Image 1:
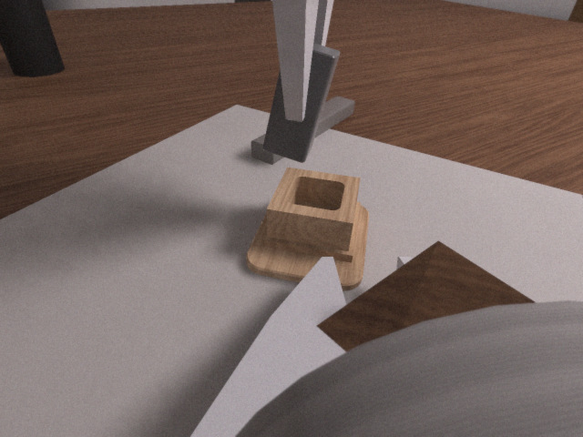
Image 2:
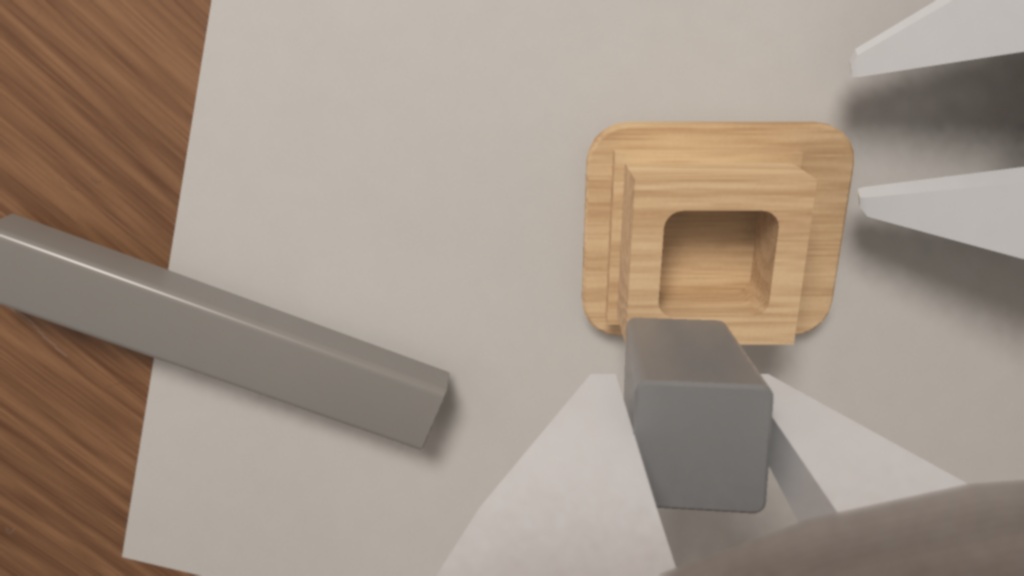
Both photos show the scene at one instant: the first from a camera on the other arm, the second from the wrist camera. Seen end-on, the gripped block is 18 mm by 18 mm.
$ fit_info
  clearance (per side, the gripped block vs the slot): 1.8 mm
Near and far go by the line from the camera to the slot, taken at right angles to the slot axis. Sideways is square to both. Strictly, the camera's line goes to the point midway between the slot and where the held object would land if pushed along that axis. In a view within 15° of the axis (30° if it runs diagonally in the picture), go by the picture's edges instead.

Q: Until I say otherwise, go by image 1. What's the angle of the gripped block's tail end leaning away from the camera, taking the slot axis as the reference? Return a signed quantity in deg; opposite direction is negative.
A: 4.5
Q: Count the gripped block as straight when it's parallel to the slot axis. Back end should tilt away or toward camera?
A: toward
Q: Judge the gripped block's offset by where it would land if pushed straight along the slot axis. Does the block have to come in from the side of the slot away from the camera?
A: Yes
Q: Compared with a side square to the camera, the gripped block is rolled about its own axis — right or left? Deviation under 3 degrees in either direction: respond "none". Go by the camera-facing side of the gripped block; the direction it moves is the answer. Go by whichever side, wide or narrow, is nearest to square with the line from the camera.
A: left
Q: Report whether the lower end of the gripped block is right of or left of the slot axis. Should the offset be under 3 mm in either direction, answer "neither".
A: left
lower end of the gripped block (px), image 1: [287, 149]
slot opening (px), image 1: [316, 192]
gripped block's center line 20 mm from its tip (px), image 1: [299, 102]
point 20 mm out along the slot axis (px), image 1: [320, 148]
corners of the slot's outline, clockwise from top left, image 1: [297, 175], [345, 182], [339, 211], [285, 202]
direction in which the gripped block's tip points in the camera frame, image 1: [-0.24, 0.80, 0.54]
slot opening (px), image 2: [717, 265]
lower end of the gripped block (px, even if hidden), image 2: [674, 366]
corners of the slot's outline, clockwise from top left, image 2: [665, 210], [780, 210], [767, 317], [657, 317]
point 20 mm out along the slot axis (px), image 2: [746, 305]
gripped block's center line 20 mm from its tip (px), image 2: [685, 400]
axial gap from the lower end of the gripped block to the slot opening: 12.7 mm
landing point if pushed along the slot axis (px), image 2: [662, 337]
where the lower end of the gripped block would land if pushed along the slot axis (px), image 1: [286, 175]
